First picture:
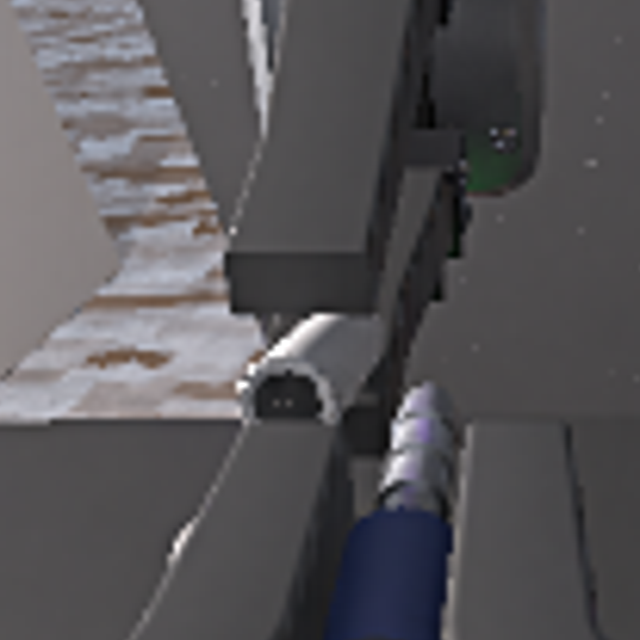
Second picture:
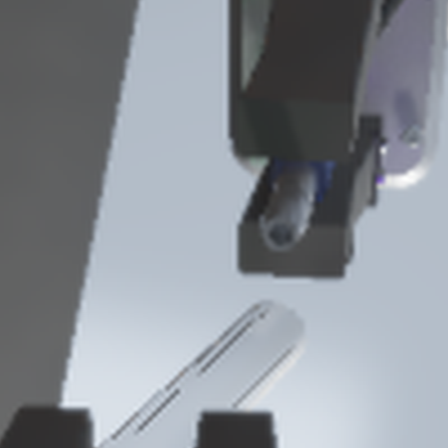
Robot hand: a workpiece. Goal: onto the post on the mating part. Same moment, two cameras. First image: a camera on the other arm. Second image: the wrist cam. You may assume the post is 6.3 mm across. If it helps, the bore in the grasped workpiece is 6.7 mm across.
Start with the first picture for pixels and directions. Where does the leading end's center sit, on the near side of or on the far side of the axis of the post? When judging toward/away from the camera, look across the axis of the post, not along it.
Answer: Far side

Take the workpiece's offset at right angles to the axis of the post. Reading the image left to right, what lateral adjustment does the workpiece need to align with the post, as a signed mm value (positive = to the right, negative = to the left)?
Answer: +13.3 mm

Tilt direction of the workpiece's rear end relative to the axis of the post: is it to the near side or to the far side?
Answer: Far side

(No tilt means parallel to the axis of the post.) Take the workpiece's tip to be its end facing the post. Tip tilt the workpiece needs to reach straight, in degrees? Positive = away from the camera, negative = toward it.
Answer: +16°

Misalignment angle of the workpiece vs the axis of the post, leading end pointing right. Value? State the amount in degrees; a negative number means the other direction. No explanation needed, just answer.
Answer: -4

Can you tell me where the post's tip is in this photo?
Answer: [429, 408]

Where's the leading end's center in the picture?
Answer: [287, 404]

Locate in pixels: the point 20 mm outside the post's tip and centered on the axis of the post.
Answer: [444, 321]

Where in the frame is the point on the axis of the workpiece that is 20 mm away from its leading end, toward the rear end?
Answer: [318, 370]

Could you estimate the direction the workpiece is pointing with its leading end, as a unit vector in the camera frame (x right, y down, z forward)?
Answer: [0.01, 0.24, -0.97]

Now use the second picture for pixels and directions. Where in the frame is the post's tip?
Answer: [280, 234]

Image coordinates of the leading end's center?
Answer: [275, 332]

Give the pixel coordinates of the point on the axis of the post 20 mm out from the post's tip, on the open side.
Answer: [262, 290]

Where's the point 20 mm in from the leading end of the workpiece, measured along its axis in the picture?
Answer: [213, 394]

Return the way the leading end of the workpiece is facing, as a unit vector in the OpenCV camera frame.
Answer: [0.40, -0.48, 0.78]

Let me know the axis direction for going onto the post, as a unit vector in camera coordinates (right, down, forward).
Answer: [0.12, -0.51, 0.85]

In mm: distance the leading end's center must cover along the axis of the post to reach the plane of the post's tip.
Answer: 1.5 mm

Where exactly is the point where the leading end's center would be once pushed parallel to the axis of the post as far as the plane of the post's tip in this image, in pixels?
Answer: [276, 327]

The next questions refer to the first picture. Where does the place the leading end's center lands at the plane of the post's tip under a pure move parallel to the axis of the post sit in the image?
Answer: [285, 411]

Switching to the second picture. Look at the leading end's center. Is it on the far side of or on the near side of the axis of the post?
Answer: Far side
